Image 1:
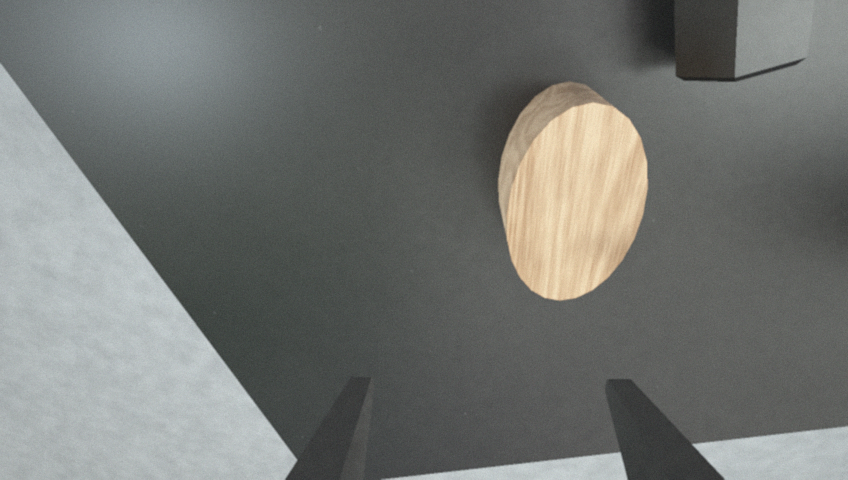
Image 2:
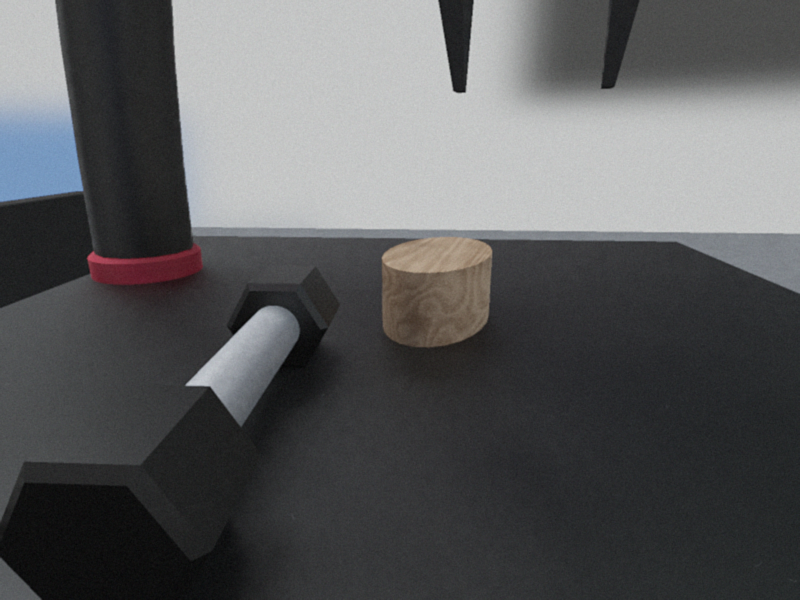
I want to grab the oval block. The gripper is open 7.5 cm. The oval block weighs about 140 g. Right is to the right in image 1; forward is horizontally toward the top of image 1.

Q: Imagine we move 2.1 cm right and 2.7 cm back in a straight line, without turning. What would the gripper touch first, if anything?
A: Nothing
